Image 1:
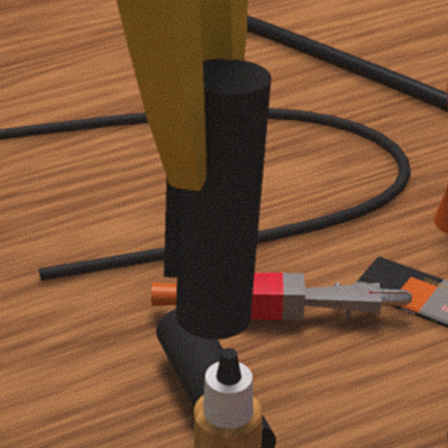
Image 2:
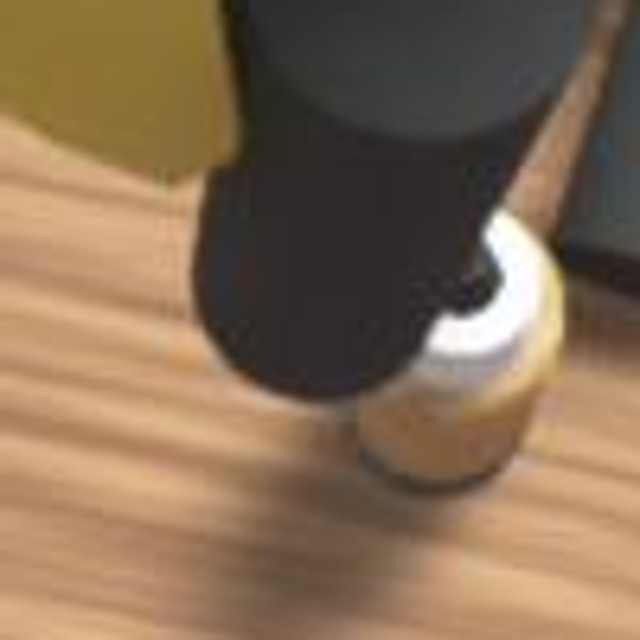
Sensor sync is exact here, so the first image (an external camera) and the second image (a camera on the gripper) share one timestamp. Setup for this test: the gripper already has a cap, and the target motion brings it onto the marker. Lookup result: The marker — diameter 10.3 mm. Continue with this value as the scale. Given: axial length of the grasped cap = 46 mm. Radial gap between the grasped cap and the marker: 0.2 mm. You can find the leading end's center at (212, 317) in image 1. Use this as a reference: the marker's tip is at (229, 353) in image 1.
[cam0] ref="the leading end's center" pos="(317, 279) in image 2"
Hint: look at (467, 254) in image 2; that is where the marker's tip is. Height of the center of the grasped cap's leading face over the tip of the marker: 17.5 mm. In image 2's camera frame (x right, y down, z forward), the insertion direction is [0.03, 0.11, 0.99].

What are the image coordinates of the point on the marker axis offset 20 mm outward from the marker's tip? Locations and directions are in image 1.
(230, 273)

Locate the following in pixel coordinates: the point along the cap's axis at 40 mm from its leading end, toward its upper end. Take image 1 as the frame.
(225, 112)

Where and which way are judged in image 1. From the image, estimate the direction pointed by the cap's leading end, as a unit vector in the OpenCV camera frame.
[0.00, 0.81, 0.59]

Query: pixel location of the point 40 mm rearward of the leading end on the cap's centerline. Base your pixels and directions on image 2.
(404, 18)

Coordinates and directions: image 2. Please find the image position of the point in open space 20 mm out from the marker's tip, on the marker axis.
(485, 167)

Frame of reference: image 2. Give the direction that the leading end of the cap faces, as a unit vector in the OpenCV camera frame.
[-0.06, 0.15, 0.99]

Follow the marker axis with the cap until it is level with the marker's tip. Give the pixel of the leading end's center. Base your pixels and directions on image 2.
(319, 344)

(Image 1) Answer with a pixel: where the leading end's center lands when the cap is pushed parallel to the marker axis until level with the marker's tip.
(212, 387)

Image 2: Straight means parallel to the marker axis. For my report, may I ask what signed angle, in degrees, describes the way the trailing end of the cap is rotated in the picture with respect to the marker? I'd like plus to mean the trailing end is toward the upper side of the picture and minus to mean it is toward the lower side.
+2.1°

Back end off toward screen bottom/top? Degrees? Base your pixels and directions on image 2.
Toward screen top, 2.1°

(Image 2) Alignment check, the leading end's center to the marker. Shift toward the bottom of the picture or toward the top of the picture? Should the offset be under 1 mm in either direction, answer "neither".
Up

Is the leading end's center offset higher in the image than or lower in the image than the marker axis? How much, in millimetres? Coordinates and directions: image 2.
Lower, 5.3 mm

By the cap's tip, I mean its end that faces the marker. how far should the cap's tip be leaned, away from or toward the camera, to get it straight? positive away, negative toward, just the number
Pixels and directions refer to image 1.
+5.0°

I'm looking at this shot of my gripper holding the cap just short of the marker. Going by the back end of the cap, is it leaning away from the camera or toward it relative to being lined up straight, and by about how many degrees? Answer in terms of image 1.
Away from the camera, 5.0°
